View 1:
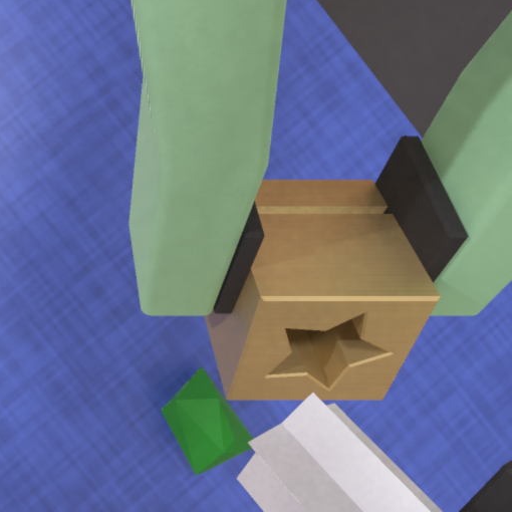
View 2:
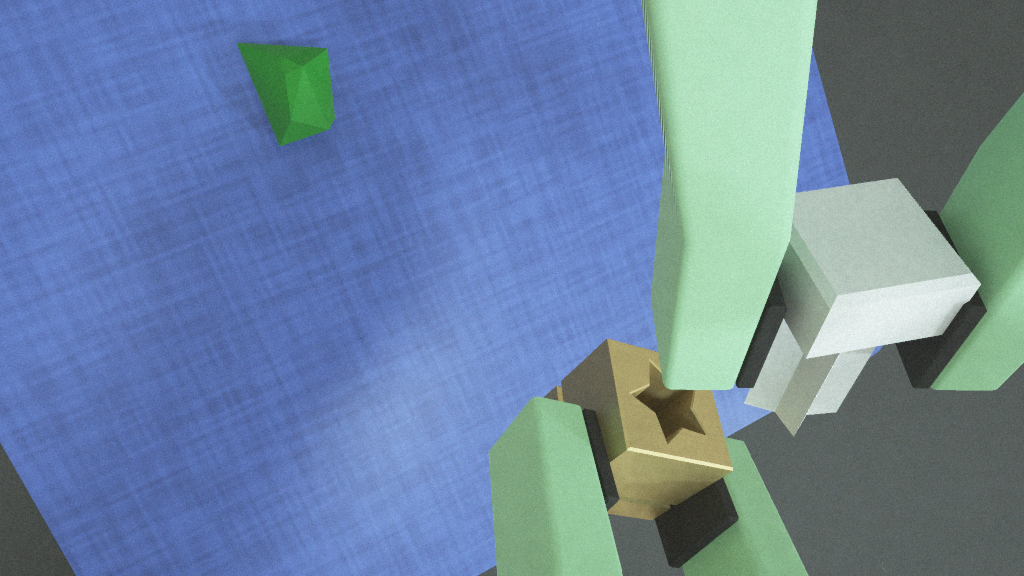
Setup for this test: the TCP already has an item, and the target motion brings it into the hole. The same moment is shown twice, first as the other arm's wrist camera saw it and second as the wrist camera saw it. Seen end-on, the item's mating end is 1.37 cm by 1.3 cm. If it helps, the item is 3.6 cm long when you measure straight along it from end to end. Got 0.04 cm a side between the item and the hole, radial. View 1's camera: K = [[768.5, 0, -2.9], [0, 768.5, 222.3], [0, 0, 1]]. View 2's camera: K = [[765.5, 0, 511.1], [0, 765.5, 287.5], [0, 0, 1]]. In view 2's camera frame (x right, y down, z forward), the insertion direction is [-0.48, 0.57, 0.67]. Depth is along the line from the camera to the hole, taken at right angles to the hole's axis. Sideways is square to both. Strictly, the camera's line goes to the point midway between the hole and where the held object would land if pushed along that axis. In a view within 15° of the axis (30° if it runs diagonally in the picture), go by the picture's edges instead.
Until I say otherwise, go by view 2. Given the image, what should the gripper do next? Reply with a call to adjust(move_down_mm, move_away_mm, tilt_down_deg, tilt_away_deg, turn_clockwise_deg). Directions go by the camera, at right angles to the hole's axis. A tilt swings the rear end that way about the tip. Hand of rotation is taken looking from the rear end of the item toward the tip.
adjust(-9.4, -6.2, 18, 23, 7)
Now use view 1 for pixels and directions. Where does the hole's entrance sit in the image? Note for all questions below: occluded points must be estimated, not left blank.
(327, 353)
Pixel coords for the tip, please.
(284, 434)
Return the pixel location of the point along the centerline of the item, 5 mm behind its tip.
(318, 472)
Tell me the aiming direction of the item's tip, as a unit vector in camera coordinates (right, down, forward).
[-0.48, -0.61, 0.63]
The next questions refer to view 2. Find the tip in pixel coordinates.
(788, 395)
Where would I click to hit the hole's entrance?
(670, 402)
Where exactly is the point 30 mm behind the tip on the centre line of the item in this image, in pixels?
(853, 264)
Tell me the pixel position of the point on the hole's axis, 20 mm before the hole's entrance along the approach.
(755, 338)
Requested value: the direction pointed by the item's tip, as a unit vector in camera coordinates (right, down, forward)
[0.01, 0.65, 0.76]
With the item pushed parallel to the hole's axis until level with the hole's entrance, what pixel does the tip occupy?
(725, 436)
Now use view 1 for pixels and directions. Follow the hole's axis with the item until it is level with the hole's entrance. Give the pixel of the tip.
(251, 331)
